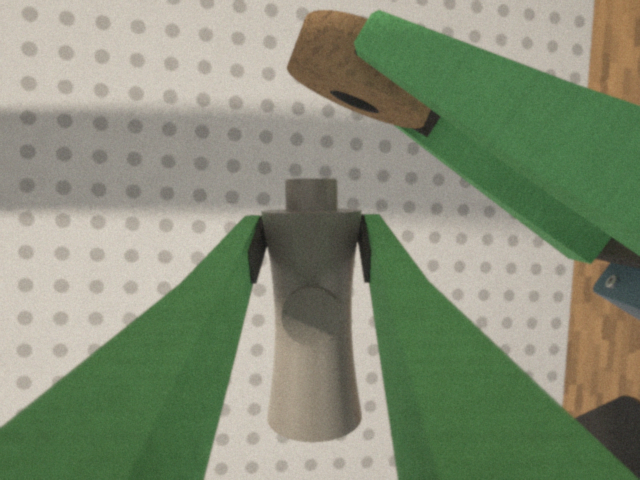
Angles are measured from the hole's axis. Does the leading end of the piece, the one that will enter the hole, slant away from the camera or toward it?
away
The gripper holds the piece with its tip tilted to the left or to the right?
The tip is tilted to the left.
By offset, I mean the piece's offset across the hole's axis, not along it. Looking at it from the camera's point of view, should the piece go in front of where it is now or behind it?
behind
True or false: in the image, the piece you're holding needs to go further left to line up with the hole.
False
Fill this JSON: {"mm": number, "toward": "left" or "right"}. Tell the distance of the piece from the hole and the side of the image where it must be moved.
{"mm": 4, "toward": "right"}
